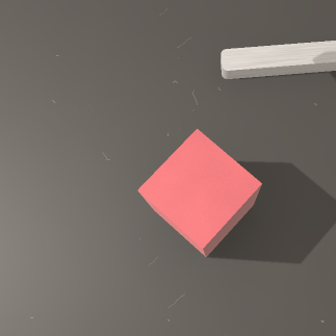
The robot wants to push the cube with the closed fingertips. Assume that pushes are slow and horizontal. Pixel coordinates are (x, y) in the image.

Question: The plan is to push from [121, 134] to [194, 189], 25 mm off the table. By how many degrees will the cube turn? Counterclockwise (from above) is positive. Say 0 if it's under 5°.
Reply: 0

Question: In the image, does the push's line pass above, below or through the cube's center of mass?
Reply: Through it
